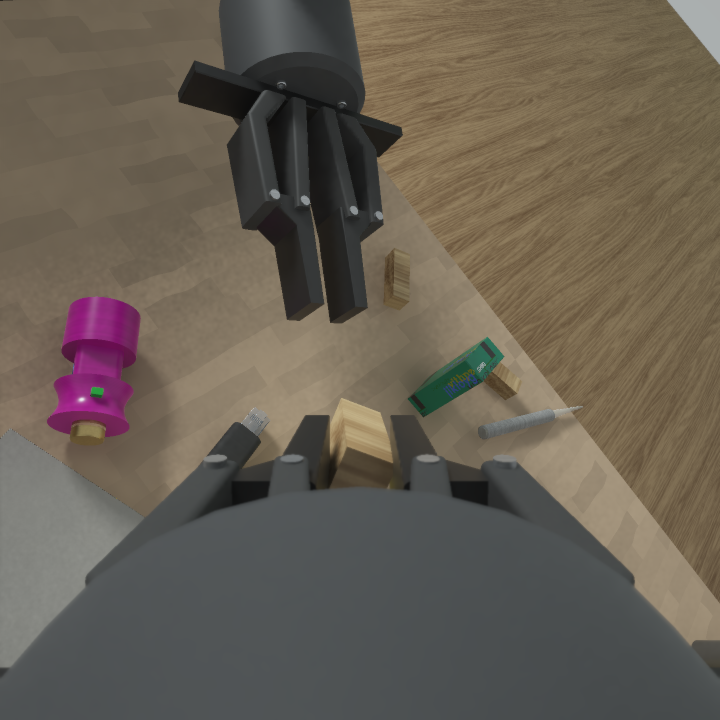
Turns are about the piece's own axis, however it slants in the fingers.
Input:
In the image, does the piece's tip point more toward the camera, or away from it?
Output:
away
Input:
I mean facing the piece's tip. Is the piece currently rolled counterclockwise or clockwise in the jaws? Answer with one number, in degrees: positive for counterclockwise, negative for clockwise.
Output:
22.4
